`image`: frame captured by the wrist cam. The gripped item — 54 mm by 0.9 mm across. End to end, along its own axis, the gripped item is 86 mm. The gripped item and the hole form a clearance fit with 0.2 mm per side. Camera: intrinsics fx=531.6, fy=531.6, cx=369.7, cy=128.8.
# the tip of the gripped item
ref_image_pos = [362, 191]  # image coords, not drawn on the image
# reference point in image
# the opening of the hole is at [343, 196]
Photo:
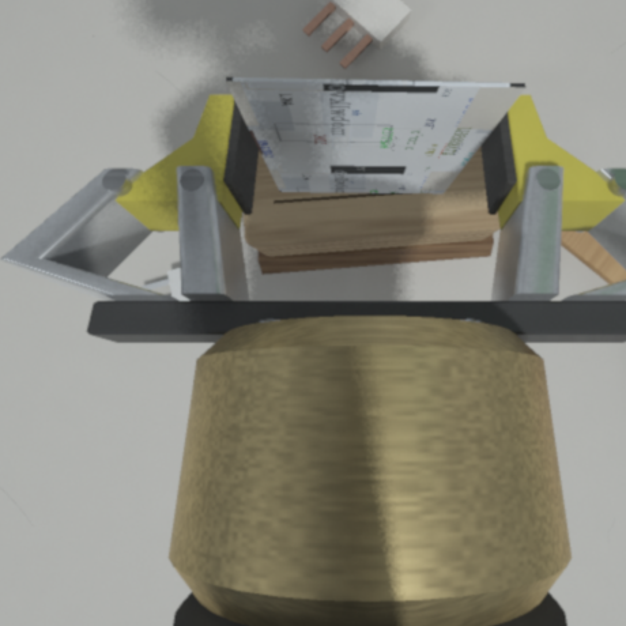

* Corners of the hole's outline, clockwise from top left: [275, 200], [411, 190], [411, 193], [276, 203]
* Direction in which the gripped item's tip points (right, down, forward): [-0.05, 0.34, 0.94]
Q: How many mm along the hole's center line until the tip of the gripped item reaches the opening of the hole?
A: Can't tell exactly when looking along the axis: probably 20 to 41 mm. A look from the side would help.
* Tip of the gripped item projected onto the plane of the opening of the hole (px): [362, 208]
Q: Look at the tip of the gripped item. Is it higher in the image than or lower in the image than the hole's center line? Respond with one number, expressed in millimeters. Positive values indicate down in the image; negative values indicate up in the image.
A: 4.4
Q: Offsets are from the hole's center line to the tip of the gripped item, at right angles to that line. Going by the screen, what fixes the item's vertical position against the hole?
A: Bring it higher
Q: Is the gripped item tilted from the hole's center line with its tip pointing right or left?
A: Left
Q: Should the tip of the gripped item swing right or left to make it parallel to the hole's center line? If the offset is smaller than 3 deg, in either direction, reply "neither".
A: neither
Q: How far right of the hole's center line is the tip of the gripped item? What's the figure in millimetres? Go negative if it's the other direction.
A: 7.1
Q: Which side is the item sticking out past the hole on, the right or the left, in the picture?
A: right
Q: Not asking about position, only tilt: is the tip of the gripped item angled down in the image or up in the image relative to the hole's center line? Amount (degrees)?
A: Down, 1 deg
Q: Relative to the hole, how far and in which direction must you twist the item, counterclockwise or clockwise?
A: Twist it 5° counterclockwise.
